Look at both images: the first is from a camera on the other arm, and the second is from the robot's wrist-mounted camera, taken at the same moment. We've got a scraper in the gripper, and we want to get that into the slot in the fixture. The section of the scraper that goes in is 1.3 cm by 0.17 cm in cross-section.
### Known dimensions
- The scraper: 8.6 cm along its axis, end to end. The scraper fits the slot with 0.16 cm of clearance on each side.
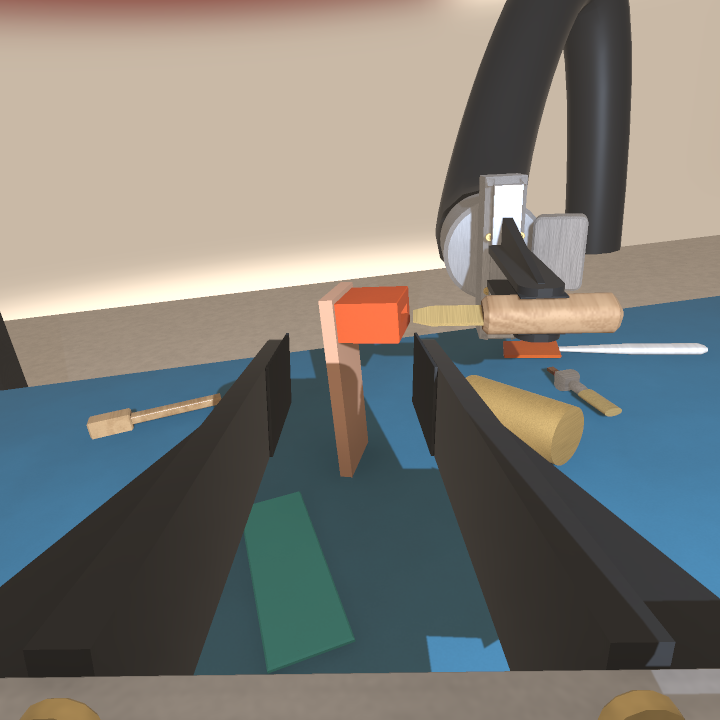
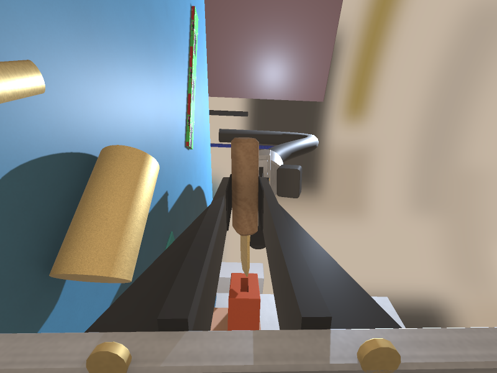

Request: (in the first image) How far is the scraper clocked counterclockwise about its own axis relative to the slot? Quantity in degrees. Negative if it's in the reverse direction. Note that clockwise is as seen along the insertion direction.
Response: 19

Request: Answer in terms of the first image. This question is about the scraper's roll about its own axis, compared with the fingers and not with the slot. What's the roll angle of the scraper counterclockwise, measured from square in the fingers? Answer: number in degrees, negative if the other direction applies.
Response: 19

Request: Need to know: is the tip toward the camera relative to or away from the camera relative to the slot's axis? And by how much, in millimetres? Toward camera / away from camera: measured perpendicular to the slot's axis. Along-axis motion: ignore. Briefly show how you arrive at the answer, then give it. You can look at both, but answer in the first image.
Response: The first image: tip at [413, 316], slot at [404, 313]
The second image: tip at [245, 273], slot at [244, 284]
Let g be the gap along the axis, d the offset away from the first image's camera, and s the offset downward in the first image
s ≈ 1.3 mm
In the first image it looks 3.9 mm out along the axis: 0.98 g + 0.18 d = 3.9
In the second image it looks 6.9 mm out along the axis: 0.86 g - 0.49 d + 0.14 s = 6.9
Solving: g = 4.9 mm, d = -5.1 mm
Answer: 5.1 mm toward

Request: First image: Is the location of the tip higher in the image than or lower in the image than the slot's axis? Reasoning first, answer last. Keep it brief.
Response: Tip at [413, 316], slot at [404, 313]
Gap along the axis ≈ 4.9 mm
Pushed straight in, it lands at [402, 316]
Its miss has a component of 3.0 px down in the image
Scale that way ≈ 2.22 px/mm
Offset = 3.0 / 2.22 = 1.4 mm
Answer: lower

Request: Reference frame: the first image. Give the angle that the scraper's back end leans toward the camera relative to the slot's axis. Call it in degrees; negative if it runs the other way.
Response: -8
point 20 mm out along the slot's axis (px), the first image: [448, 312]
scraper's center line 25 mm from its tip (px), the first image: [470, 315]
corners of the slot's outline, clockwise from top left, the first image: [406, 303], [407, 313], [401, 323], [400, 313]
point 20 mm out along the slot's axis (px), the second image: [245, 254]
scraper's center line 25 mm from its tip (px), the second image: [244, 238]
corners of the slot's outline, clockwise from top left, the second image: [240, 277], [248, 277], [248, 292], [240, 291]
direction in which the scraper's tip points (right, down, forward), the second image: [0.00, 0.97, 0.26]
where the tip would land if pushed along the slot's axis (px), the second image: [244, 280]

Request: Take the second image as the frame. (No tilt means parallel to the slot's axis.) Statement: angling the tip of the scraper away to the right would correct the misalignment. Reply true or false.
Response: false

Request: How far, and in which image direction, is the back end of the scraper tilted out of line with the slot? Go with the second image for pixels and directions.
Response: 2° to the left
